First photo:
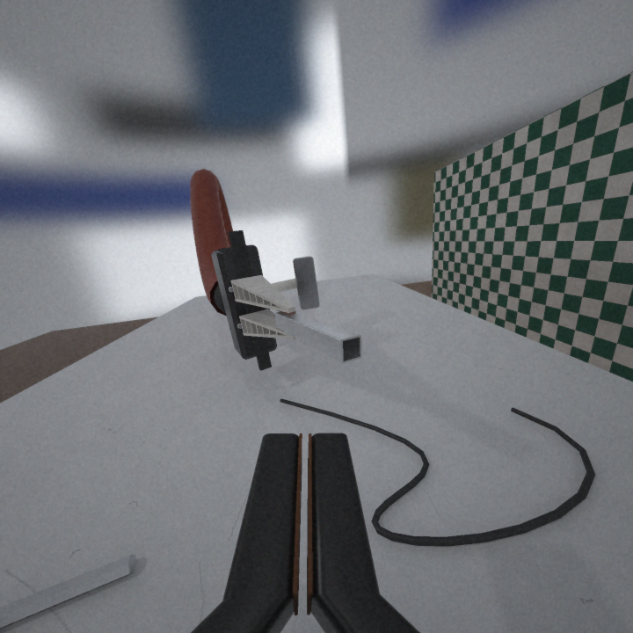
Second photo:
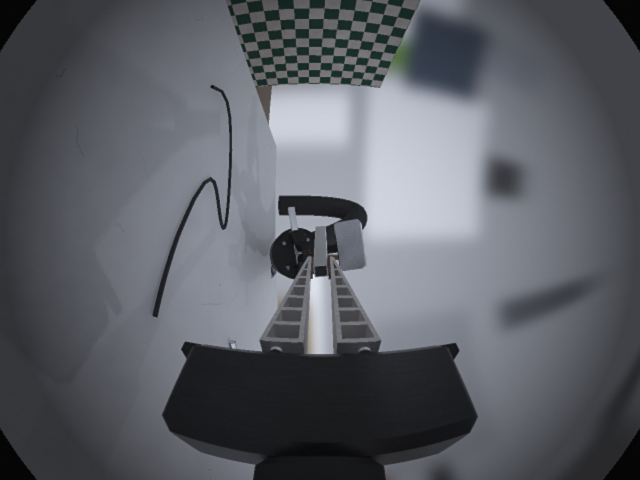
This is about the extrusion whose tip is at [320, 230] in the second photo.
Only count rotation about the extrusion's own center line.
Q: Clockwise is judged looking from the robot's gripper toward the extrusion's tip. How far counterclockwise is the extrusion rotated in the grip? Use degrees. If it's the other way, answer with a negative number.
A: 6
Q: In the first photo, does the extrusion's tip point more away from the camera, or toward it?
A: toward
